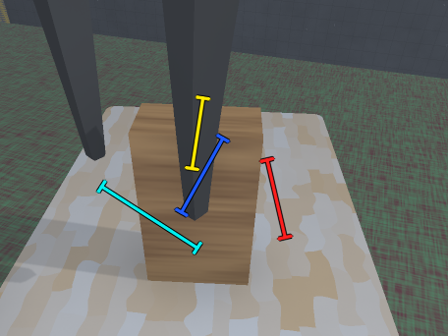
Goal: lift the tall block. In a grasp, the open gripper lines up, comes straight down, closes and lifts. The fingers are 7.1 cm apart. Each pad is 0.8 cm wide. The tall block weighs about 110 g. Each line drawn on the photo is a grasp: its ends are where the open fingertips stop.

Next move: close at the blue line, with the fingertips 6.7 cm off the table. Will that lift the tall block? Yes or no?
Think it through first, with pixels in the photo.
Open fingertips: (181, 212) and (222, 138)
Way in: clear.
The fingers overlap it by 2.8 cm from their tips.
Width at the pads: 3.4 cm
Once gripped, the pads press on it about 10° from head-on.
Weight: about 110 g
Center of mass: (199, 201), 0.4 cm horizontally from the middle of where it's gripped
The pads can hold that.
Answer: Yes
